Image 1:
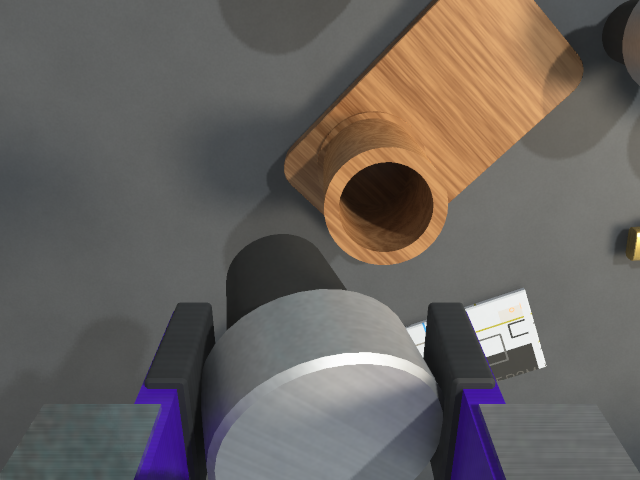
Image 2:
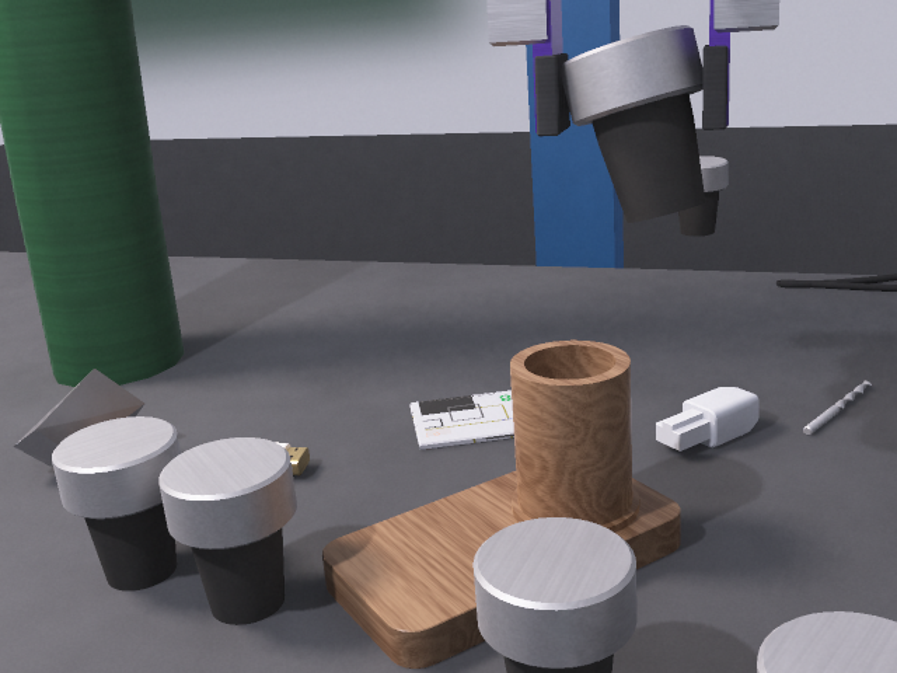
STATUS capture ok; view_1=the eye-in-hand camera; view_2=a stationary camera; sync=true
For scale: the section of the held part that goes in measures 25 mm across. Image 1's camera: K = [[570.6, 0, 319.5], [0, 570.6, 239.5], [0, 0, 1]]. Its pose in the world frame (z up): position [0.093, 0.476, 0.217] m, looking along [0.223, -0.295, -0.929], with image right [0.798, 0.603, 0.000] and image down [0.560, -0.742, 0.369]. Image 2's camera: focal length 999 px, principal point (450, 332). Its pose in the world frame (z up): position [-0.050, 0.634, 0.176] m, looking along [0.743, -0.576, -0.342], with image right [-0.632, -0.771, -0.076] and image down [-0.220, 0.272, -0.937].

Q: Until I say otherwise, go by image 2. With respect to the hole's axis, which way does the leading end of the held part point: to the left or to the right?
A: Right
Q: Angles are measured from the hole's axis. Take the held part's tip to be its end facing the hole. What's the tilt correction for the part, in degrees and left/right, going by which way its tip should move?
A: 13° left
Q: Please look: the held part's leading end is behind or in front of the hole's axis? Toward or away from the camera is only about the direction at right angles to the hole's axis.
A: In front
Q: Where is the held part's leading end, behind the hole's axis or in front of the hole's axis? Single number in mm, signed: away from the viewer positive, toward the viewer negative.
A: -2
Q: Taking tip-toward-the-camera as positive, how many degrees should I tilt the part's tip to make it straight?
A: -11 degrees
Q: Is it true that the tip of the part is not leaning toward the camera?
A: No
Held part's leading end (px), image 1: (277, 277)
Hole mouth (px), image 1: (385, 208)
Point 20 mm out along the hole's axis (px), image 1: (394, 234)
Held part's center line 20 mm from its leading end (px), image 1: (297, 341)
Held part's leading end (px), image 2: (666, 212)
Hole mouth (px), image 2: (569, 361)
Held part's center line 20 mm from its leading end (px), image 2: (647, 137)
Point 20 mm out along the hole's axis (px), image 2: (567, 294)
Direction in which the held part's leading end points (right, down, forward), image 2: [0.27, 0.96, 0.12]
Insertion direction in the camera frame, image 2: [0.08, 0.94, 0.34]
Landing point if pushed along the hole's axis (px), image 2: (666, 362)
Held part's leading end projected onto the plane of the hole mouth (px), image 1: (288, 210)
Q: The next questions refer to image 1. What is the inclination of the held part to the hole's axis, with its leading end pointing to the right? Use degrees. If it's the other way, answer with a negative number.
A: -13
